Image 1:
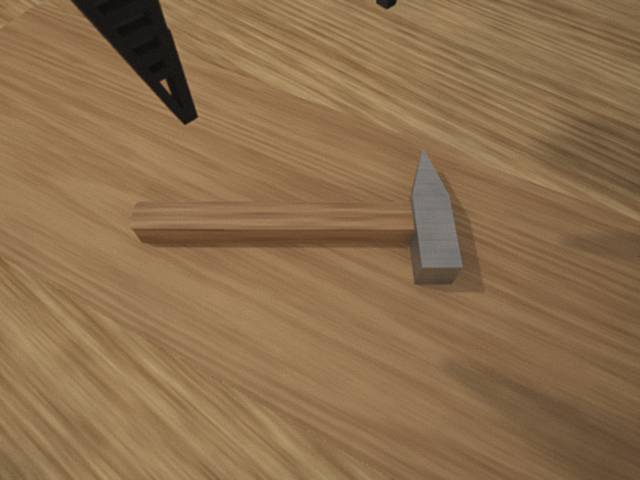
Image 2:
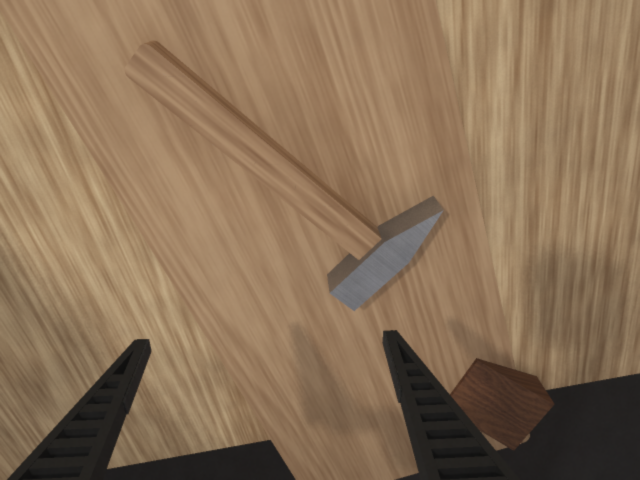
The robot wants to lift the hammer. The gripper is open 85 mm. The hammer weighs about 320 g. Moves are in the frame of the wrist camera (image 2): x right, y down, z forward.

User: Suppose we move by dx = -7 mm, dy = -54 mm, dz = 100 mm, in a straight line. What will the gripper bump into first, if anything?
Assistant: Nothing

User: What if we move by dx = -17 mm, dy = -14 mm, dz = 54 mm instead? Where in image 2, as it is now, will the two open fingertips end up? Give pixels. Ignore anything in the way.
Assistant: (155, 291) and (332, 286)

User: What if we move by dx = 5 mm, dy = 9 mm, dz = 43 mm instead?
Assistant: (195, 343) and (381, 336)

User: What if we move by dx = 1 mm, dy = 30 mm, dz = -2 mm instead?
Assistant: (150, 429) and (384, 419)

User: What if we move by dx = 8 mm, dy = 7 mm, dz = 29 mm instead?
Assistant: (193, 345) and (391, 338)

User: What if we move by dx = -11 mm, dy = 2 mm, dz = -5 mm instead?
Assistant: (113, 354) and (352, 345)

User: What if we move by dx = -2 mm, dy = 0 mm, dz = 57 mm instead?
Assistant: (188, 318) and (363, 313)

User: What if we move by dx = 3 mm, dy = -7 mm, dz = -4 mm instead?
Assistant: (154, 326) and (391, 318)

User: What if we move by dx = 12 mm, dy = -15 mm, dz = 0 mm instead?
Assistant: (183, 303) and (414, 296)
